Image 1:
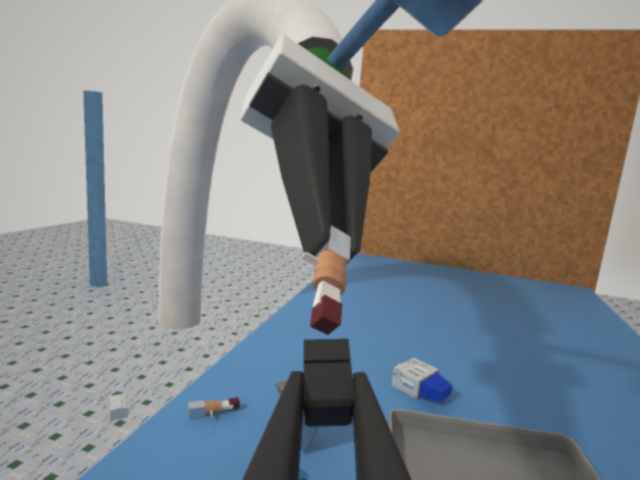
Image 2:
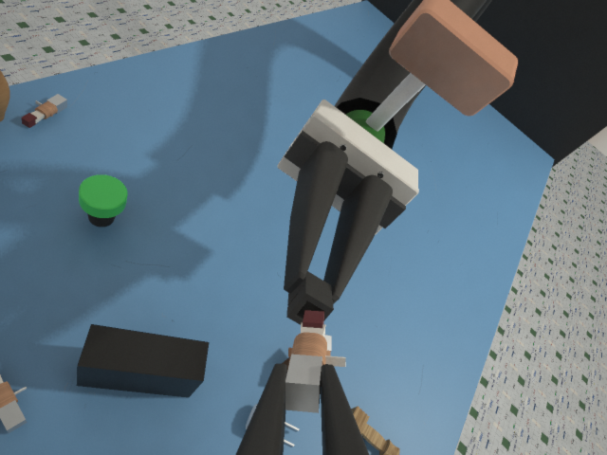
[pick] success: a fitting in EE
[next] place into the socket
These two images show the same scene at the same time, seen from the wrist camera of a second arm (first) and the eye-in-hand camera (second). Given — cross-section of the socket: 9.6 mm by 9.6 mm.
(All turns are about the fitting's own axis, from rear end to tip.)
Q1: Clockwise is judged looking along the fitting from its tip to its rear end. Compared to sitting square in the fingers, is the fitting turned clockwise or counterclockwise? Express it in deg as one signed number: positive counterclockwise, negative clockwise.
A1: 0
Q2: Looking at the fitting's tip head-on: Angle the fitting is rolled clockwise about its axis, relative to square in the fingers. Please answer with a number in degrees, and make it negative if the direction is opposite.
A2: 0
